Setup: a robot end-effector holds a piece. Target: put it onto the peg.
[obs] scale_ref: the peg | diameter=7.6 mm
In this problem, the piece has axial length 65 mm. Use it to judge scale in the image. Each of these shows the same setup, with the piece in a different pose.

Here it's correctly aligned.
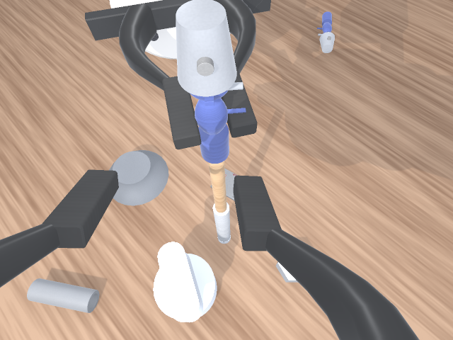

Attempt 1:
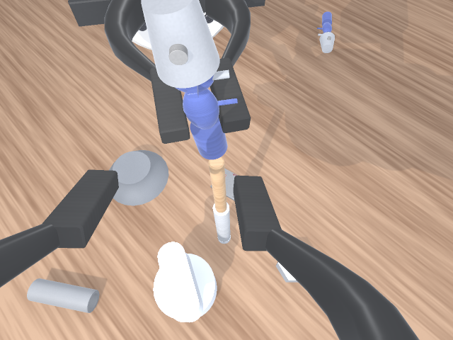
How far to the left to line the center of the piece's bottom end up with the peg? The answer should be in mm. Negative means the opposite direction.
-0.8
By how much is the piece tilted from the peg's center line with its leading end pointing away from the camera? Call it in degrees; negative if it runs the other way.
0
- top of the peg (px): (216, 161)
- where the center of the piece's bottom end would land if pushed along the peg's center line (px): (214, 164)
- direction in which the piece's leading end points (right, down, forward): [0.11, 0.45, 0.88]
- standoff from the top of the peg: 15.4 mm

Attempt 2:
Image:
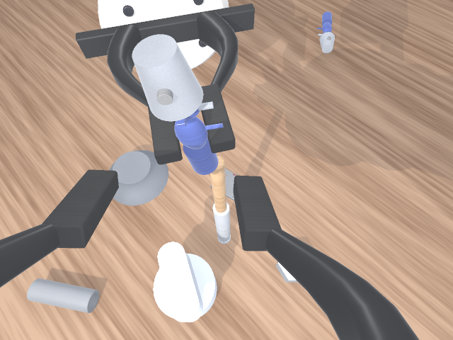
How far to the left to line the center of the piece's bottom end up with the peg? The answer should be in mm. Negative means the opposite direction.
-5.2
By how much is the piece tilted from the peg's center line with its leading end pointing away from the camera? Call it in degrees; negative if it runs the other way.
0
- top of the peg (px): (216, 161)
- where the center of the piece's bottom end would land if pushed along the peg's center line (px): (205, 164)
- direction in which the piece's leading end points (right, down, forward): [0.15, 0.44, 0.88]
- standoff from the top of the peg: 1.5 mm

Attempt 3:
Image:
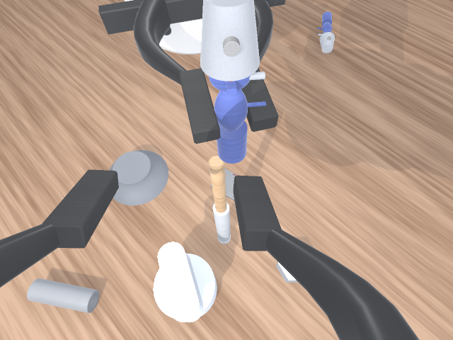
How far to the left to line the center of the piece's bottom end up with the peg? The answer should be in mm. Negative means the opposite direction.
7.4
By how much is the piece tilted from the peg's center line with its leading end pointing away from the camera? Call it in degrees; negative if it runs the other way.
-6
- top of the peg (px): (216, 161)
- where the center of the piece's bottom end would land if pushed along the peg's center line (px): (232, 164)
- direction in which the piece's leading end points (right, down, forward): [0.03, 0.56, 0.83]
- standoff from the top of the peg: 11.0 mm

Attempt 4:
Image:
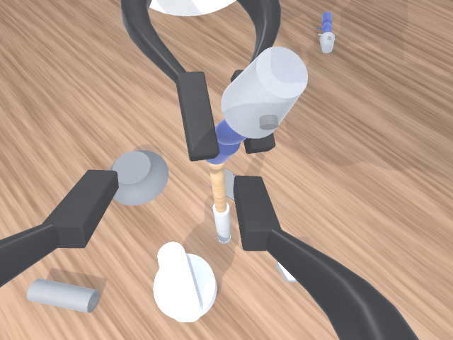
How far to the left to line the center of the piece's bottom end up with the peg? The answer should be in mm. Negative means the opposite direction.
0.2
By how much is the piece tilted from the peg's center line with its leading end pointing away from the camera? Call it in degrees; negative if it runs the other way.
18
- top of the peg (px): (216, 161)
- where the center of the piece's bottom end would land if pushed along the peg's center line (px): (217, 164)
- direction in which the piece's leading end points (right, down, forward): [-0.26, 0.20, 0.94]
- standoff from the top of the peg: 12.5 mm

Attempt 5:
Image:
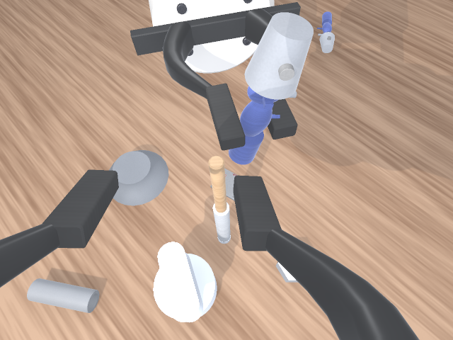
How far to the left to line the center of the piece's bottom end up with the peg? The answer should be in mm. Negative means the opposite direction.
12.0
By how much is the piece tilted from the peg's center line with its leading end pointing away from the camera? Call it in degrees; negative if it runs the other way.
-2
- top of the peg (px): (216, 161)
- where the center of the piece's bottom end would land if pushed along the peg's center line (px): (241, 156)
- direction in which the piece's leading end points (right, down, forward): [-0.18, 0.50, 0.85]
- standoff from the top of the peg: 2.6 mm

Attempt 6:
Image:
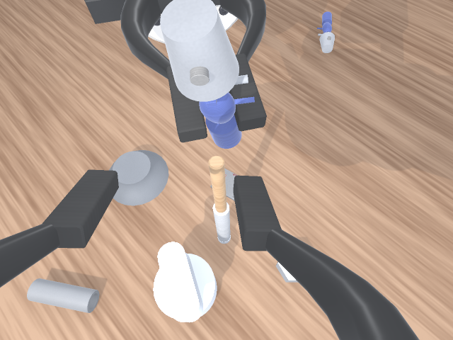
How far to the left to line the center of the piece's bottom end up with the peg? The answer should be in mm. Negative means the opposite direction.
5.7
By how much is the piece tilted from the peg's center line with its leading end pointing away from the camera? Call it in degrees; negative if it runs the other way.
12
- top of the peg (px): (216, 161)
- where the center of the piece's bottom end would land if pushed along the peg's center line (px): (227, 155)
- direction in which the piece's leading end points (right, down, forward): [0.13, 0.27, 0.95]
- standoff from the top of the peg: 17.0 mm

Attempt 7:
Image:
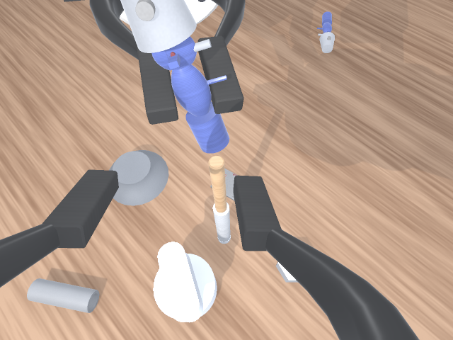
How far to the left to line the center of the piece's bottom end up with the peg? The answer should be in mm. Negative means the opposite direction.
0.2
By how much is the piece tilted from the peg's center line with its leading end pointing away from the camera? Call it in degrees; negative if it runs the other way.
-13
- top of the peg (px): (216, 161)
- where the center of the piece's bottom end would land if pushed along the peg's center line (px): (217, 166)
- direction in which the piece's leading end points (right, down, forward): [0.28, 0.61, 0.74]
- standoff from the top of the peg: 20.7 mm
